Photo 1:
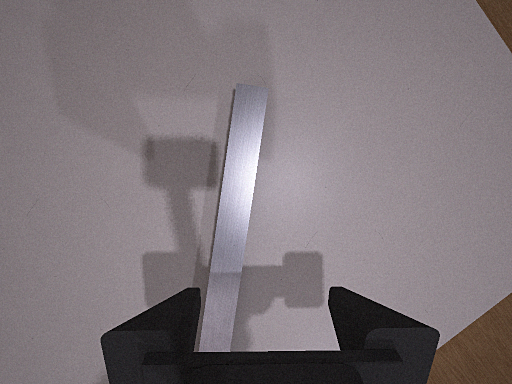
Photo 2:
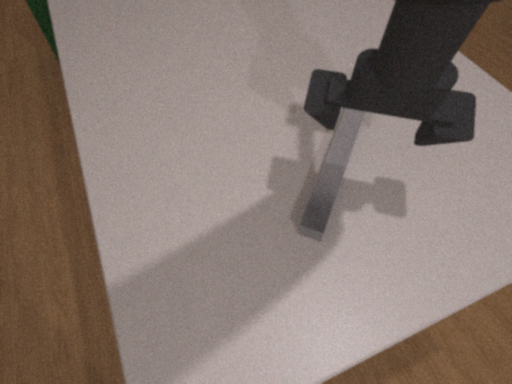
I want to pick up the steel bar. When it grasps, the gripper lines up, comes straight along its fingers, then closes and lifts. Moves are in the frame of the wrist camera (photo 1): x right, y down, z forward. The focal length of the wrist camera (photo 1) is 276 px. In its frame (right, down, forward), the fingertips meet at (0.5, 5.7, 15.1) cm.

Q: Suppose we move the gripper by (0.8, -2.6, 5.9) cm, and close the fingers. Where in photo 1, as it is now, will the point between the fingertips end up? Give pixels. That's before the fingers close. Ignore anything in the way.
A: (273, 232)

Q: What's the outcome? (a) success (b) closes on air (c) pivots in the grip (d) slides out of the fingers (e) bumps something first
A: e

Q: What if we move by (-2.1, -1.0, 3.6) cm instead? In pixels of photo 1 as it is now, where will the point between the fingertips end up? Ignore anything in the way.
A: (231, 261)

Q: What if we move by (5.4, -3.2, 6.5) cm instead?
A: (331, 223)

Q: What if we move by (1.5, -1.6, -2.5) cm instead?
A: (298, 281)

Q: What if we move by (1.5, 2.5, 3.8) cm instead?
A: (285, 312)

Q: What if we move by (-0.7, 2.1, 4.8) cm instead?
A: (253, 300)

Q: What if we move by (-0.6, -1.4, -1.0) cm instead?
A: (253, 276)

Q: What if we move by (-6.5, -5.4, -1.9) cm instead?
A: (129, 198)

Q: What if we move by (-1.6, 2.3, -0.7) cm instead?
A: (235, 346)
